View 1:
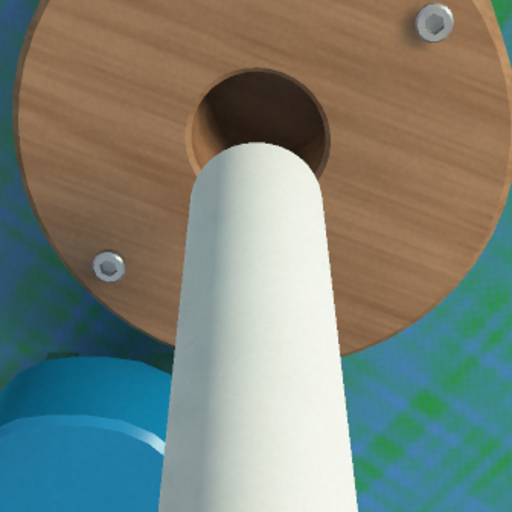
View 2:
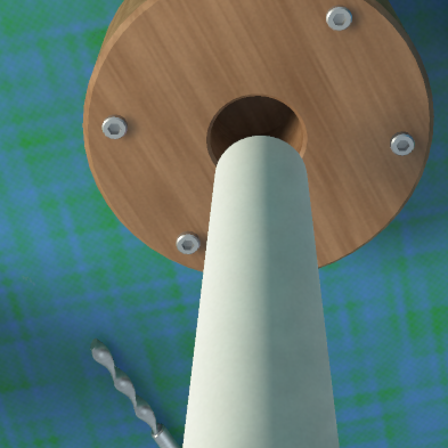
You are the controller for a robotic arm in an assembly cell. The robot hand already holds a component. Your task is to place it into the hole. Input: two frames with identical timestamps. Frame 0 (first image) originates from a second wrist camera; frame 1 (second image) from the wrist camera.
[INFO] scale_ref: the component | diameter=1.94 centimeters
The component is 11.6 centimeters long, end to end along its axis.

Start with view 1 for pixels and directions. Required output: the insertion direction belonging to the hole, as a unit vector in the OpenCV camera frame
[0.08, -0.55, 0.83]

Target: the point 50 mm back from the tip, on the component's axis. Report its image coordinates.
[257, 391]

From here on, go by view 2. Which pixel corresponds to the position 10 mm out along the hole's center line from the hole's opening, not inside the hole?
[258, 160]

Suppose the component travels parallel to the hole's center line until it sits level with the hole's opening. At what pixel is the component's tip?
[256, 130]

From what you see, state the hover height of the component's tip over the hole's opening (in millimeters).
22.6 mm

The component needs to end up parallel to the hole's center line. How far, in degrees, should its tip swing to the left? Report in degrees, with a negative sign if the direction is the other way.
+2

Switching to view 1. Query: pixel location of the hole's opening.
[257, 141]

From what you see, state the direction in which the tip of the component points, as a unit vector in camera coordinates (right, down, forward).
[0.00, -0.58, 0.82]

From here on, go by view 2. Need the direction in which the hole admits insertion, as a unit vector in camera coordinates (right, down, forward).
[-0.04, -0.35, 0.93]

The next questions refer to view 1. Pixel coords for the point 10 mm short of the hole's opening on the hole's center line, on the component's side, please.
[252, 163]

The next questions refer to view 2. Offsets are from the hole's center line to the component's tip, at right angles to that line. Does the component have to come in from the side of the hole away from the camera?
No

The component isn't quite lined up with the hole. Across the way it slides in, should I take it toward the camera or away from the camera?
away

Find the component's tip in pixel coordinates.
[261, 178]

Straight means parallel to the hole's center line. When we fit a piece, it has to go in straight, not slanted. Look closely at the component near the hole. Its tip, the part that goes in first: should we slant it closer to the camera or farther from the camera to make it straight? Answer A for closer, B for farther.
A

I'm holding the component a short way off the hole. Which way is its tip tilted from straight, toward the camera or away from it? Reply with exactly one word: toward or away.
away

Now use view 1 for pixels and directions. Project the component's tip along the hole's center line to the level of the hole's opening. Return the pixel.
[267, 151]

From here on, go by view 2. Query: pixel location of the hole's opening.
[256, 140]

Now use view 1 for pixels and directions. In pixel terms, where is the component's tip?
[256, 206]

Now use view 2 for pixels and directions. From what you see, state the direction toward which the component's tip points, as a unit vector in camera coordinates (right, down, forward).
[0.00, -0.28, 0.96]
